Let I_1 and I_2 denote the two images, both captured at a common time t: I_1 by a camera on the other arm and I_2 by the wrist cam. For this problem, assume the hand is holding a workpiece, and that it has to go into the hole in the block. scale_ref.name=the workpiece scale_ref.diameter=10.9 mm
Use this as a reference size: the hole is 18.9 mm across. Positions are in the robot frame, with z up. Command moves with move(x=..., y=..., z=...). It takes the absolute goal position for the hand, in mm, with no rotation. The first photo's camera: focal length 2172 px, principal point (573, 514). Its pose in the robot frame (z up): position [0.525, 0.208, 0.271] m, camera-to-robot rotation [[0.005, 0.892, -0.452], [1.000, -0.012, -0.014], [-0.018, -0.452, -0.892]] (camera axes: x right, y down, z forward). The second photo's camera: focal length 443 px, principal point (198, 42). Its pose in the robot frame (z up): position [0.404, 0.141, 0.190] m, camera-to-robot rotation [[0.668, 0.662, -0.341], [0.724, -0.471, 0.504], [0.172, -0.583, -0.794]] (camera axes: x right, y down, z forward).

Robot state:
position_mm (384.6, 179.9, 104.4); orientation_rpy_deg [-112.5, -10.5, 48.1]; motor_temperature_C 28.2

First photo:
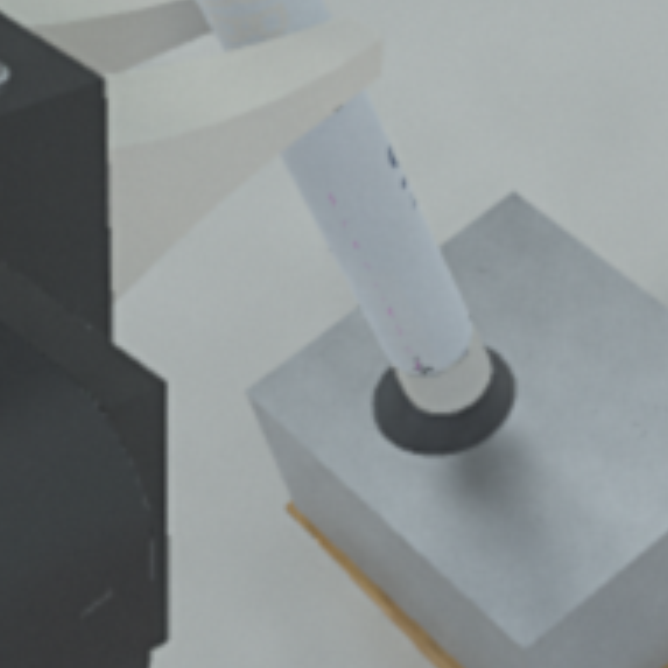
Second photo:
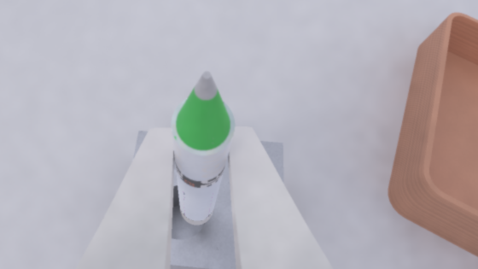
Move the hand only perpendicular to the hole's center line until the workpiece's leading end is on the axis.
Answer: move(x=379.4, y=177.1, z=103.3)
